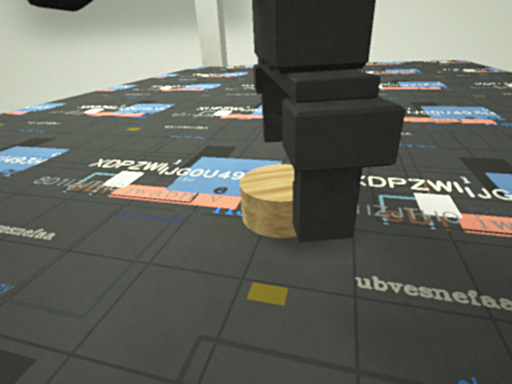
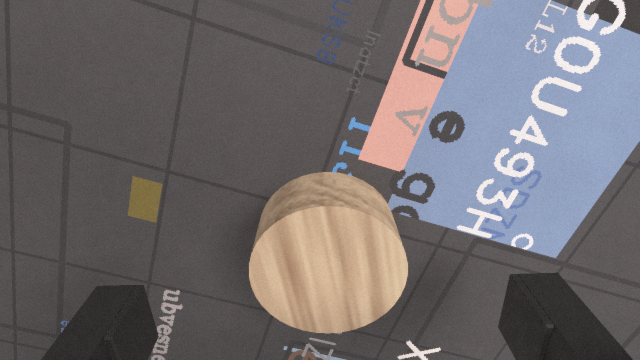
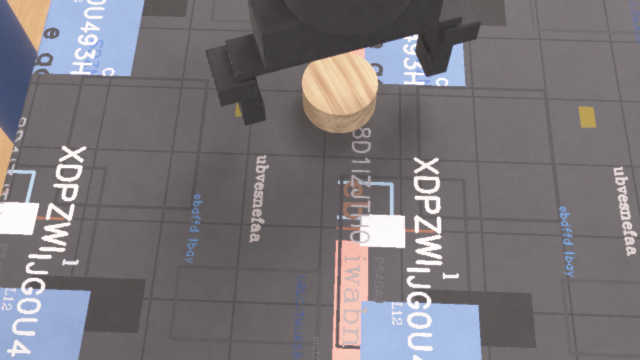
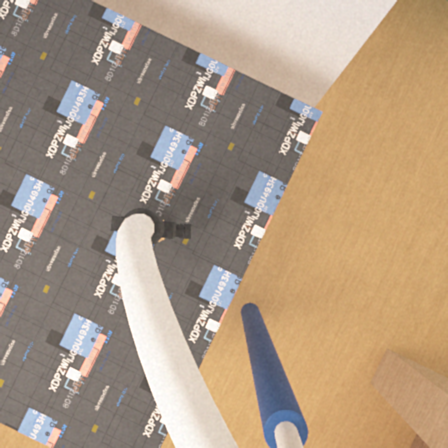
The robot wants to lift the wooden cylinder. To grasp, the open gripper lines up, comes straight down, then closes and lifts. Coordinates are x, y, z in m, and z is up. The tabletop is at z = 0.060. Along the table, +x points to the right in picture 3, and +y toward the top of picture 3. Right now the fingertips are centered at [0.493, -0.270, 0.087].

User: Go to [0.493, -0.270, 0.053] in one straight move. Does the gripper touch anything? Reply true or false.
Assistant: true
